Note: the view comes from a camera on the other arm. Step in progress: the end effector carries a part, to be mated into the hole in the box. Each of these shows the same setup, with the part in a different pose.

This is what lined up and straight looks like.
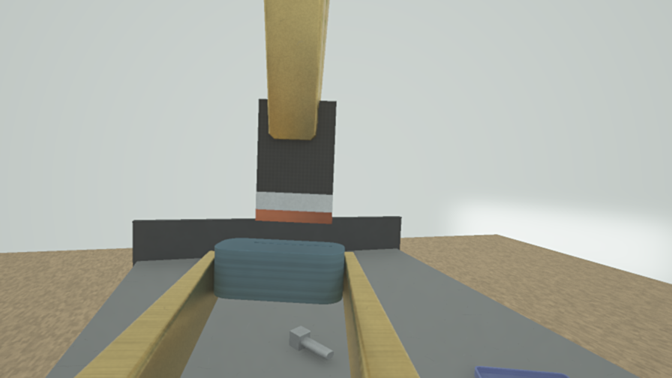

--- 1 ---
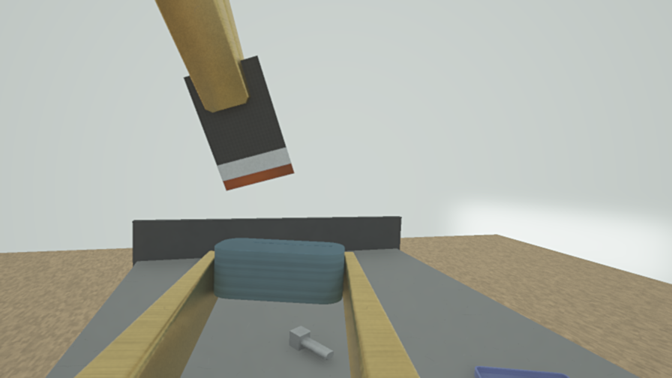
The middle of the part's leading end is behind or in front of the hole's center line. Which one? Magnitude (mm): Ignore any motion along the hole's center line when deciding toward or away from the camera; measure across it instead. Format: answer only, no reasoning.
behind, 11.1 mm
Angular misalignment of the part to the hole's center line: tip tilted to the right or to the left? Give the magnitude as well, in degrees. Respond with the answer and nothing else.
right, 19°
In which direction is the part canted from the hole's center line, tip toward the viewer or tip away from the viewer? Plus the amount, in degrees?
away, 11°
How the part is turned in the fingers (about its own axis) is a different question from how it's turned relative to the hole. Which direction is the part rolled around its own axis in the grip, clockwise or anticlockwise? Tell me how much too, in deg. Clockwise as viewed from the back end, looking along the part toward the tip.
0°
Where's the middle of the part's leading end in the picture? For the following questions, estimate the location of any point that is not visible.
[260, 182]
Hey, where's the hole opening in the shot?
[292, 244]
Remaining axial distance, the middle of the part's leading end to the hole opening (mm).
20.8 mm
